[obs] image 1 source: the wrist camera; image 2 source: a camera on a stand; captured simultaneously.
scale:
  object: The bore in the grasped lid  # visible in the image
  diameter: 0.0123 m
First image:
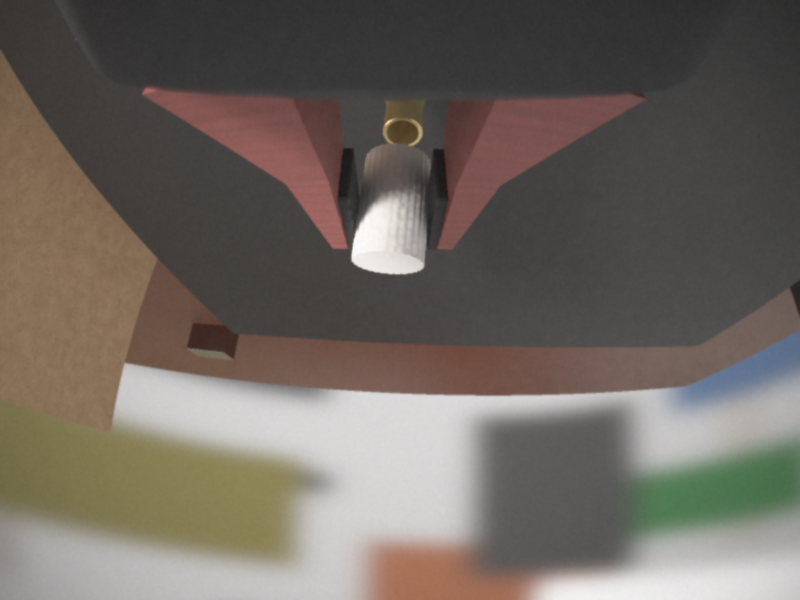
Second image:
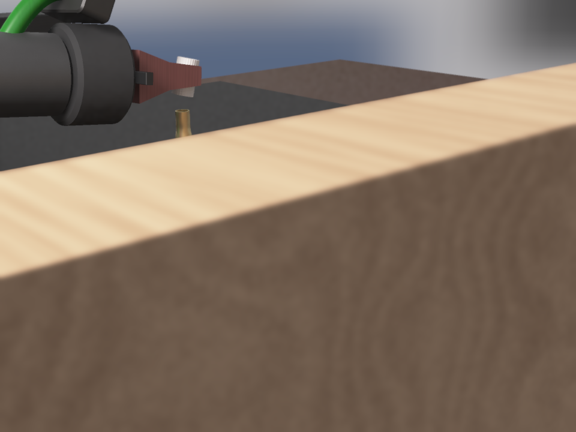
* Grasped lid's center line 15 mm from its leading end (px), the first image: (393, 210)
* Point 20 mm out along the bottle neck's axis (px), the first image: (399, 179)
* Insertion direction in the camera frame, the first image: [0.05, -0.90, 0.44]
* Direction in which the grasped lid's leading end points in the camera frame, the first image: [0.08, -0.97, 0.21]
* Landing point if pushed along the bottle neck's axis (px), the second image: (183, 110)
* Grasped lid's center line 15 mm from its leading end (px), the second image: (185, 76)

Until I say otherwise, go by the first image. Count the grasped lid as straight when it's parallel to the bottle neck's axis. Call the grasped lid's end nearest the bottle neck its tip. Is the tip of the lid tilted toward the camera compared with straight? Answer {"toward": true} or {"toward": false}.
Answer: {"toward": true}

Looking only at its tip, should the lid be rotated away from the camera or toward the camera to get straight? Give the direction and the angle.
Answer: Away from the camera, 14°

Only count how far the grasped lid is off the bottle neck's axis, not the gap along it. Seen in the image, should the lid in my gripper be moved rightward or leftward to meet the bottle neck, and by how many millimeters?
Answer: Rightward, 0.6 mm
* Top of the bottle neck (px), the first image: (402, 133)
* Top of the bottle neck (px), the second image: (182, 110)
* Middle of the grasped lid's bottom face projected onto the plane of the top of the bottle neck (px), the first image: (400, 134)

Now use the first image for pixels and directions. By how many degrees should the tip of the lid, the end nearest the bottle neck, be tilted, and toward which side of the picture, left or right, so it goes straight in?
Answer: 2° to the left

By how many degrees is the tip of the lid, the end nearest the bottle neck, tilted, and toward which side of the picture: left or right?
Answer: 2° to the right
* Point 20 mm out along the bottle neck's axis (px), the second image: (180, 85)
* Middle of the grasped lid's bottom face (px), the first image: (398, 162)
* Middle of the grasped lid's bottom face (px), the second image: (182, 94)
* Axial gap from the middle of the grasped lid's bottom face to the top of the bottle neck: 12.7 mm

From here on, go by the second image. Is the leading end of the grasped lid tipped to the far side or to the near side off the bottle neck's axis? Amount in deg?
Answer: 6 degrees to the near side

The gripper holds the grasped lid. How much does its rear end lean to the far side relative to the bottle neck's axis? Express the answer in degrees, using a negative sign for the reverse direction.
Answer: 6
